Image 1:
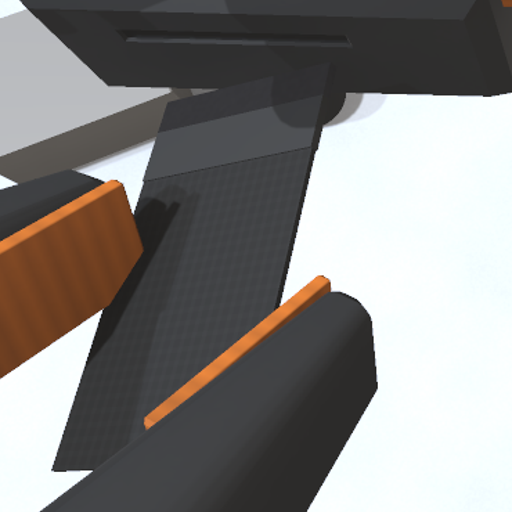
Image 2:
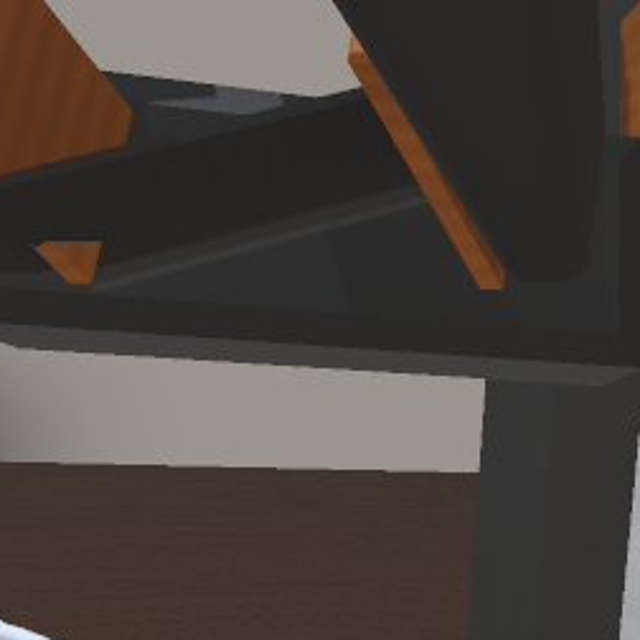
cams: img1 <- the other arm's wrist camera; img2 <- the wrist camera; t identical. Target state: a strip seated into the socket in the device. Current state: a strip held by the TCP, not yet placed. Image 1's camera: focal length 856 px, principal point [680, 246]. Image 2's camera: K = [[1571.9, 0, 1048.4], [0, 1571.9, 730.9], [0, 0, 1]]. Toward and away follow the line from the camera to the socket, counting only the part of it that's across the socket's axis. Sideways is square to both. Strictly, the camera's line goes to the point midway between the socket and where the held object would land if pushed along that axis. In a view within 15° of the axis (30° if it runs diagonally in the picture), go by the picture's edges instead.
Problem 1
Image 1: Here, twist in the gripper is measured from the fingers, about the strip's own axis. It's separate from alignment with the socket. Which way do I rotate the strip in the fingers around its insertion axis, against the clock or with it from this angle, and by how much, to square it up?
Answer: With the clock, 19°
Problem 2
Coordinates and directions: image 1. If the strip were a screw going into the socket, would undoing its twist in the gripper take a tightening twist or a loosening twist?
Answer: It would take a tightening twist of 19 degrees.
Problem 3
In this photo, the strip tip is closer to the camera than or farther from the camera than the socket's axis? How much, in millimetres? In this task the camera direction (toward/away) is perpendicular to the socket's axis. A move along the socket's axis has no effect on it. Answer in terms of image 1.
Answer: Farther, 4.1 mm
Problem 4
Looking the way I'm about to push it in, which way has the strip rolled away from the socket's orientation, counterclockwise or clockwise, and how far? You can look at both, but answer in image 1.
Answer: Counterclockwise, 21°.
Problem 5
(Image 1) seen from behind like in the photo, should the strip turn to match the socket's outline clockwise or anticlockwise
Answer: clockwise
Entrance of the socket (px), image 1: [234, 38]
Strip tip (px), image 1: [249, 85]
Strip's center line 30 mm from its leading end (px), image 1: [173, 355]
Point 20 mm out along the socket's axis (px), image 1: [182, 212]
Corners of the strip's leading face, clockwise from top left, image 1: [168, 101], [330, 61], [336, 66], [175, 106]
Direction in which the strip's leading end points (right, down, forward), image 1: [0.03, -0.91, 0.41]
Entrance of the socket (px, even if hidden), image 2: [269, 174]
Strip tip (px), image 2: [266, 238]
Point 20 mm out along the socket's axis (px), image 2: [248, 117]
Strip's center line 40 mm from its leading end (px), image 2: [218, 128]
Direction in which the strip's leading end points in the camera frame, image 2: [-0.39, -0.15, 0.91]
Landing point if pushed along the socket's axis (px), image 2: [268, 243]
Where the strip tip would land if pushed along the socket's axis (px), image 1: [254, 66]
